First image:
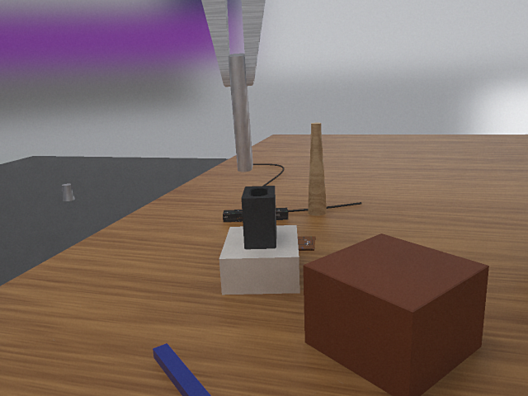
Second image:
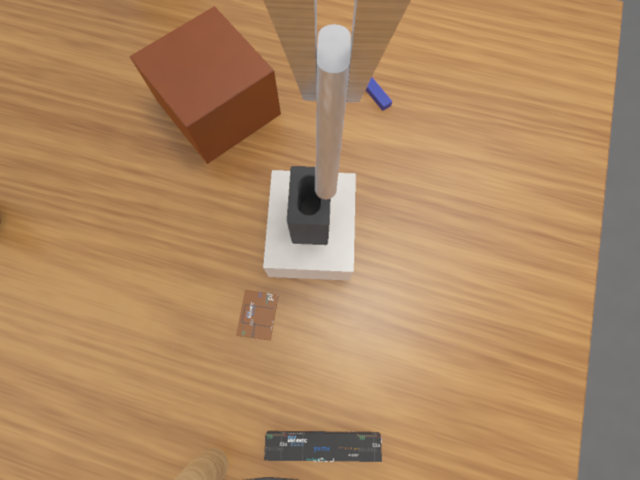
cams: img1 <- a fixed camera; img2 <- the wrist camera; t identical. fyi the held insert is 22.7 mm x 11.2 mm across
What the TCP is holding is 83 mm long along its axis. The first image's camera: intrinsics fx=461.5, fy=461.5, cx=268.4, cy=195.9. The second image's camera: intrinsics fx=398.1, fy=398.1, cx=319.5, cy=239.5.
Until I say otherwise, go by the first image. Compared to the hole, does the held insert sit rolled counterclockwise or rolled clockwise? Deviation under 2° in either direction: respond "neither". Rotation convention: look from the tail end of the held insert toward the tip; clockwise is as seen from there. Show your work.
Across its tip, its midline runs from (238, 167) to (252, 166)
Matched to the hole, that would run from (238, 167) to (252, 166)
So it's rolled about 0°
=> neither
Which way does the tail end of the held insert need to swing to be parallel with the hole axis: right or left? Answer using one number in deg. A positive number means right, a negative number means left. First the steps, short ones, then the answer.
Tip at (245, 167)
50 mm back along its center line: (240, 102)
If it were straight, that would be at (241, 101)
The difference has a component of 1.3 px left
At about 1.35 px/mm, that's 1.3 / 1.35 = 1.0 mm
Its tail end leans asin(1.0 / 50) = 1° that way, so its tip points right
=> +1
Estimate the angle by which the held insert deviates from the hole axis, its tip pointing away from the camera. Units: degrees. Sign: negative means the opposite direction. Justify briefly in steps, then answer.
If it were straight, the held insert would be seen about 78° from end-on
It's seen about 72° from end-on
Its tail end leans 78 - 72 = 6° toward the camera, so its tip points away from the camera
=> +6
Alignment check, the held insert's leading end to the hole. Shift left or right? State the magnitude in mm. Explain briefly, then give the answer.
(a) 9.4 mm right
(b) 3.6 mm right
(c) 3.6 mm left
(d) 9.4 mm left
Tip at (245, 167), hole at (258, 191)
Gap along the axis ≈ 20.0 mm
Pushed straight in, it lands at (246, 192)
Its miss has a component of 12.0 px left
Scale that way ≈ 1.27 px/mm
Offset = 12.0 / 1.27 = 9.4 mm
=> a
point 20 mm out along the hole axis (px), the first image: (257, 166)
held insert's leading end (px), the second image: (326, 180)
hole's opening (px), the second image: (309, 194)
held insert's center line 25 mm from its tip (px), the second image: (328, 152)
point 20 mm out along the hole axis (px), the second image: (308, 179)
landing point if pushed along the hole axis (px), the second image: (326, 195)
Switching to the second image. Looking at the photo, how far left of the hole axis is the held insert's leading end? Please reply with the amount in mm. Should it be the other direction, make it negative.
-9.5
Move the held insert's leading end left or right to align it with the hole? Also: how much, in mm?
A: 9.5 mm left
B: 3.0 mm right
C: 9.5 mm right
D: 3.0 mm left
A
